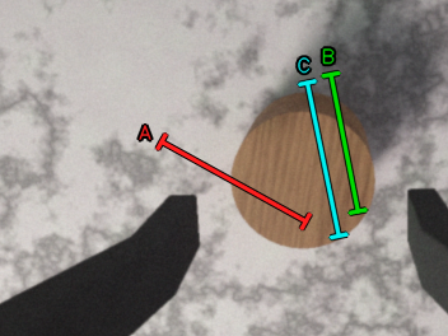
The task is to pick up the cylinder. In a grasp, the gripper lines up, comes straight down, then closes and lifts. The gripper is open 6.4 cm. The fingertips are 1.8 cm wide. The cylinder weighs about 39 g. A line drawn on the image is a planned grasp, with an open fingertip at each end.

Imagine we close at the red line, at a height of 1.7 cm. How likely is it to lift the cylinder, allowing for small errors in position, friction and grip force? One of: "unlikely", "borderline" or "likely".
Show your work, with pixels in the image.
Open fingertips: [161, 141] and [305, 221]
Way in: a finger hits the cylinder at [334, 230].
Answer: unlikely
